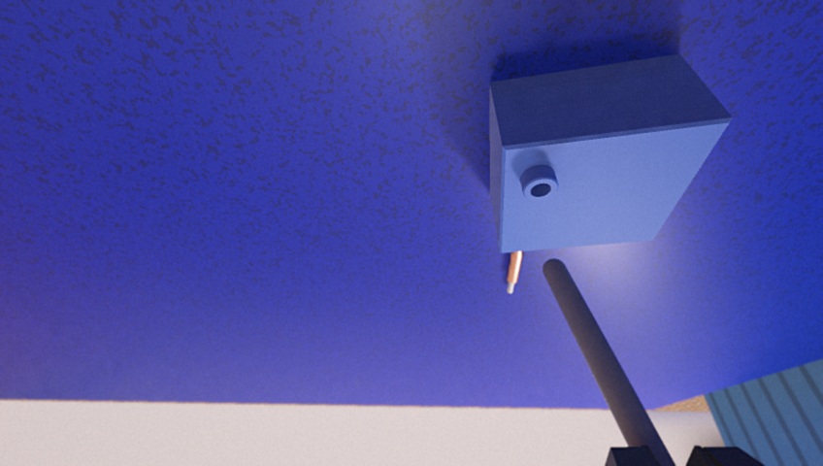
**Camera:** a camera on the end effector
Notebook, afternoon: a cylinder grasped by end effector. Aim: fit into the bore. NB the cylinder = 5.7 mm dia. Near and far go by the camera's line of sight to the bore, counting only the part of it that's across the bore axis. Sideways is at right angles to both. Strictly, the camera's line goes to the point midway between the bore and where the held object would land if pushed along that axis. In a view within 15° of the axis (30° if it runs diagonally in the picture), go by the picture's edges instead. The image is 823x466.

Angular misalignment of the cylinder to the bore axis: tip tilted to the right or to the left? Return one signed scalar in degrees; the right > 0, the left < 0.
-11.3
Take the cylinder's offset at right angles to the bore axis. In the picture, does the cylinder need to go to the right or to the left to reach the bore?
It needs to go to the right.
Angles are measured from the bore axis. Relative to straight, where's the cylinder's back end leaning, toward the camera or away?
It's leaning toward the camera.
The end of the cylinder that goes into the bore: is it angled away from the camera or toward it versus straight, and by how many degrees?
Away from the camera, 3.3°
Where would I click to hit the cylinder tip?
(549, 261)
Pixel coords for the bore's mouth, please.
(540, 190)
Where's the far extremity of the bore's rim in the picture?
(542, 196)
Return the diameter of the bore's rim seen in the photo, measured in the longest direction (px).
22
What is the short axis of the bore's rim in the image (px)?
13
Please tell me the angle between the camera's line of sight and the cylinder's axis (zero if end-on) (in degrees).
58.1
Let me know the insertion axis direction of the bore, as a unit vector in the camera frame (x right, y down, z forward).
[0.00, -0.81, 0.59]
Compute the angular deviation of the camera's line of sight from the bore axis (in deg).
50.2
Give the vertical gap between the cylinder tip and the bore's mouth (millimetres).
24.3
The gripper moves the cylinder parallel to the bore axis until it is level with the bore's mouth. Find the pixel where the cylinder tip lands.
(532, 190)
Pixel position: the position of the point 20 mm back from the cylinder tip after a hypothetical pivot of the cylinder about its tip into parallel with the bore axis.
(568, 338)
